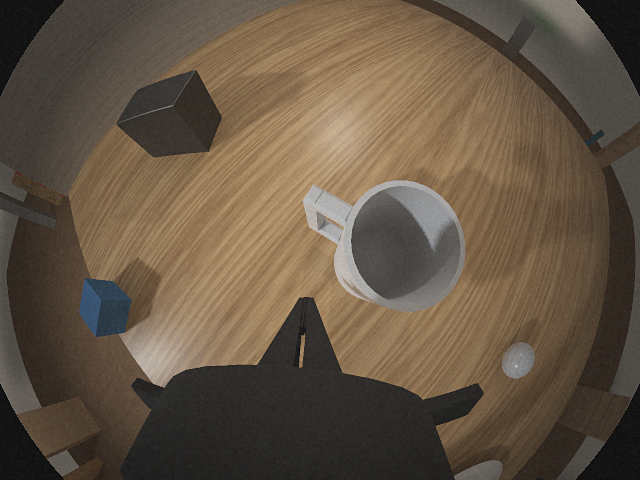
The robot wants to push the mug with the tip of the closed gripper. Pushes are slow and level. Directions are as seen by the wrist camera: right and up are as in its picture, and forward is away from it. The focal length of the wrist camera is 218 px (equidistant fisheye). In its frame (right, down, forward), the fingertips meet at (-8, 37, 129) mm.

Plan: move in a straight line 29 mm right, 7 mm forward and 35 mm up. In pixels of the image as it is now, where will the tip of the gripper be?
(354, 243)

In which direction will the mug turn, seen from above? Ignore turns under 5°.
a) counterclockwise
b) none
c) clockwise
c

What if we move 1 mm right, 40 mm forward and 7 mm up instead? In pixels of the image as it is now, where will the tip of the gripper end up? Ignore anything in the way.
(311, 277)

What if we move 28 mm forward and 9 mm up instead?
(309, 278)

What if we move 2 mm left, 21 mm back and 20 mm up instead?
(299, 274)

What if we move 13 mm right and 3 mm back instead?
(328, 302)

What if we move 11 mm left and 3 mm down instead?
(289, 305)

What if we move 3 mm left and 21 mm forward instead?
(303, 292)

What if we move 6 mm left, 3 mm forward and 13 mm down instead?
(298, 318)

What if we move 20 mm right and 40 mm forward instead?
(335, 286)
